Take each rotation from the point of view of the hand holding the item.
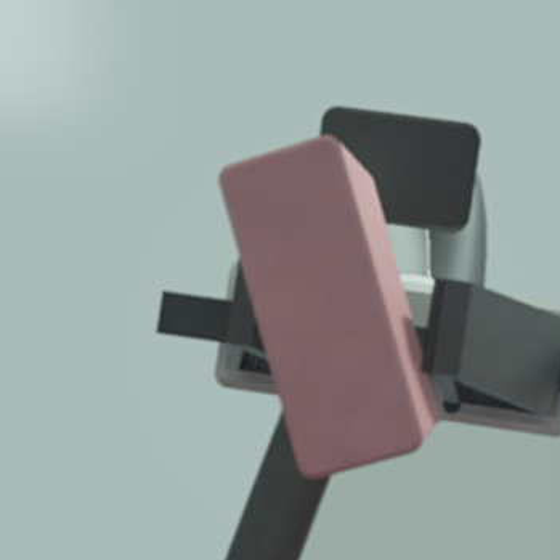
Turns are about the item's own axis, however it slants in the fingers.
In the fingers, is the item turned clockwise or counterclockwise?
clockwise
